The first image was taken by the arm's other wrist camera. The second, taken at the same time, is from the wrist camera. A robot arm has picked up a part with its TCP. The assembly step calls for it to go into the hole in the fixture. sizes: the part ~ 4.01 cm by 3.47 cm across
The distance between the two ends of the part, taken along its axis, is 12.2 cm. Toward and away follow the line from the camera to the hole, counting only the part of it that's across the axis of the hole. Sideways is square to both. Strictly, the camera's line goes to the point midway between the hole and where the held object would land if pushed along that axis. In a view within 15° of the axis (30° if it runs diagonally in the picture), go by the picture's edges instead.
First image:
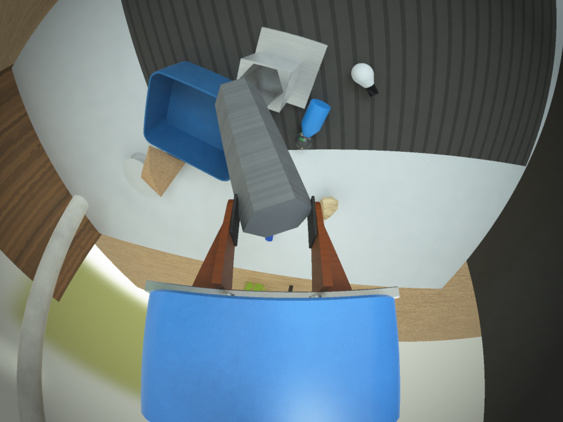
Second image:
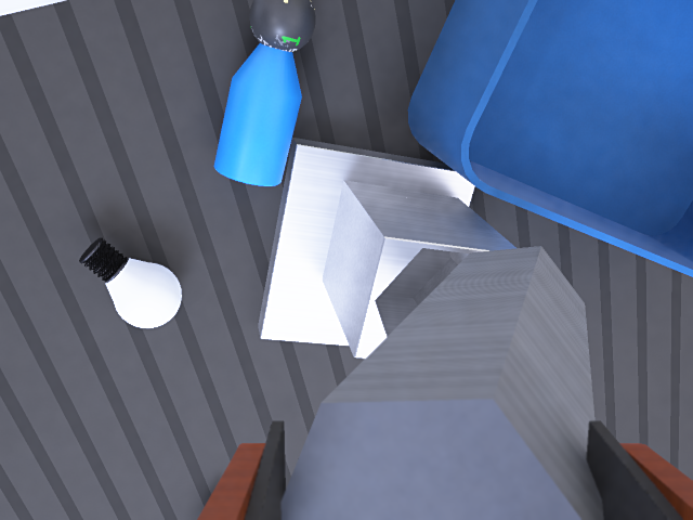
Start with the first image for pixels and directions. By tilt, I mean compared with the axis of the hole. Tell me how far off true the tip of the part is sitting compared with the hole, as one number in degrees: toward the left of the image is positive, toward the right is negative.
29.5°

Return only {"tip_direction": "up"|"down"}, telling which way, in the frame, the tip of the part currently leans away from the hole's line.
{"tip_direction": "up"}

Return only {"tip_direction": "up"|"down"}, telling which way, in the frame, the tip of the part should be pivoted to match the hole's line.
{"tip_direction": "down"}

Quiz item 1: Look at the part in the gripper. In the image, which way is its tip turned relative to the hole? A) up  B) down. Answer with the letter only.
A

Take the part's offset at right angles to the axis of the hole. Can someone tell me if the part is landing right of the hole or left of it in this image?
It's landing left of it.

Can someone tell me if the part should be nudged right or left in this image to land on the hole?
It should be nudged right.

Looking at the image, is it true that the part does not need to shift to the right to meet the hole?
No

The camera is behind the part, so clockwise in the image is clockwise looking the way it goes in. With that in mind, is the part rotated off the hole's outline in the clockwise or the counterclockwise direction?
It's rotated off in the counterclockwise direction.

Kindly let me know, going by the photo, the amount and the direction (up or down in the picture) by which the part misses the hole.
Down, 6.3 mm

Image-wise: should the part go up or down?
Up
